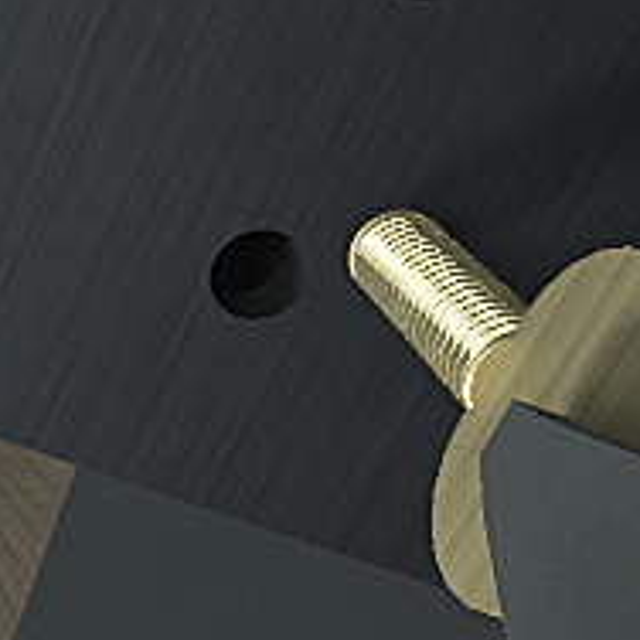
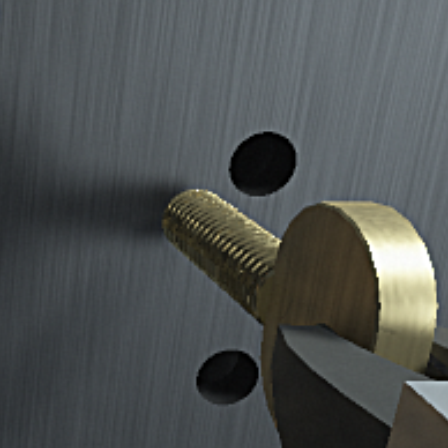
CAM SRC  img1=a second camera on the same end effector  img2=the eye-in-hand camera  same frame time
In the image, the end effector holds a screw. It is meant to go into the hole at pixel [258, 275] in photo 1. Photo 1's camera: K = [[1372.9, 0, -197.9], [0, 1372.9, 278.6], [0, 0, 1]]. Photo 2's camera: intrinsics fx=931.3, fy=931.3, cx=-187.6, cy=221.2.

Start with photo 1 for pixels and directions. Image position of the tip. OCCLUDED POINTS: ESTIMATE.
x=395, y=252
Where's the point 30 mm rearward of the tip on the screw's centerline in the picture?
x=518, y=377
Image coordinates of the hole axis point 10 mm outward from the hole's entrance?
x=284, y=312
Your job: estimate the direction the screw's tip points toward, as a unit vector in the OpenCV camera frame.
[0.05, -0.37, 0.93]
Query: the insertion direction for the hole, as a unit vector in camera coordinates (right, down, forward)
[0.05, -0.38, 0.93]
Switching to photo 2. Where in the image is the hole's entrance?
x=262, y=164
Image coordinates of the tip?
x=192, y=218
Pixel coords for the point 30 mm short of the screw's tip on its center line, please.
x=288, y=295
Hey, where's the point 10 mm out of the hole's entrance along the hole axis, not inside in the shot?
x=294, y=182
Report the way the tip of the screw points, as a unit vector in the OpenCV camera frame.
[-0.01, -0.32, 0.95]
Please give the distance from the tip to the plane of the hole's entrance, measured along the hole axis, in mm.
2.7 mm
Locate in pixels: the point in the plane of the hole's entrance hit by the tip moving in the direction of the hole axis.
x=185, y=213
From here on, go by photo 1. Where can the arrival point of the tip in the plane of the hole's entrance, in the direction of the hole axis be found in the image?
x=386, y=243
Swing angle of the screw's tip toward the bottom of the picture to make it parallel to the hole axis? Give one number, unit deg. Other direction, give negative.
0
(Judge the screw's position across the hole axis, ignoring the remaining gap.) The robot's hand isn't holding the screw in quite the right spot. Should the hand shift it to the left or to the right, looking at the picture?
It should shift it to the left.
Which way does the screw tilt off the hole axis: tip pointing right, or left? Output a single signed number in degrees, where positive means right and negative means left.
0
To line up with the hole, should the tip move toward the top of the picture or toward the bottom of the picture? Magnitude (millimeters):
Down, 3.9 mm
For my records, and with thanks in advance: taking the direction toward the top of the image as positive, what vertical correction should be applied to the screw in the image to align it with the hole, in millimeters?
-3.9 mm
